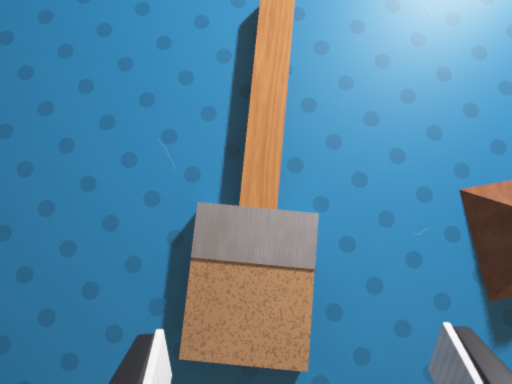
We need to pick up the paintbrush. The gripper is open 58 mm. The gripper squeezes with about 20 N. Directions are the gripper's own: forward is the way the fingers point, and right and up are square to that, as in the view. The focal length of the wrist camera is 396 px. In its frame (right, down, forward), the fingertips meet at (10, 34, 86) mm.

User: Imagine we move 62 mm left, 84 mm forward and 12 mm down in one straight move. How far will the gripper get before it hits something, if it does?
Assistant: All the way

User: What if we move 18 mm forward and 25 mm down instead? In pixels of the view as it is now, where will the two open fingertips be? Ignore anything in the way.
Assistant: (189, 356) and (390, 351)

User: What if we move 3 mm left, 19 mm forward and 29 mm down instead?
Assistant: (181, 361) and (377, 356)

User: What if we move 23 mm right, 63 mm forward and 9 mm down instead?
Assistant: (264, 220) and (421, 216)
